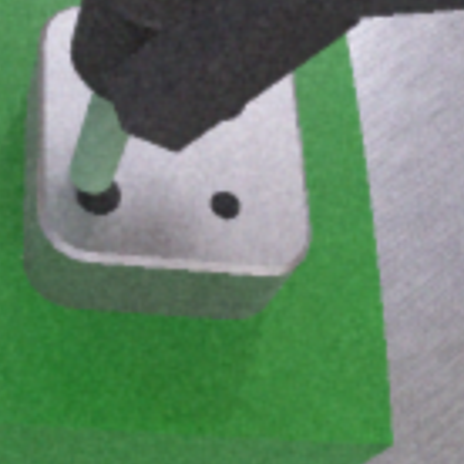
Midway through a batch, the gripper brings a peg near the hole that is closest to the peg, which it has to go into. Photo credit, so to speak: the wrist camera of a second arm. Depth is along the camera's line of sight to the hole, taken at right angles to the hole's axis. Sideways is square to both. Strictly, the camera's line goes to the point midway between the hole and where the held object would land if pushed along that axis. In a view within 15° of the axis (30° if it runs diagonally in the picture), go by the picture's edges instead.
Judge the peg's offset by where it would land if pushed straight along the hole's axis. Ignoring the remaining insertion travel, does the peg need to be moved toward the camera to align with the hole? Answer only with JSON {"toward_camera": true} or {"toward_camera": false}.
{"toward_camera": true}
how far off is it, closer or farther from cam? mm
farther, 1.6 mm
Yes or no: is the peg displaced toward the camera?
No
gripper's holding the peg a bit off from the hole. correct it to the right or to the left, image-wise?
to the right
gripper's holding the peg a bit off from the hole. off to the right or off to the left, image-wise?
to the left
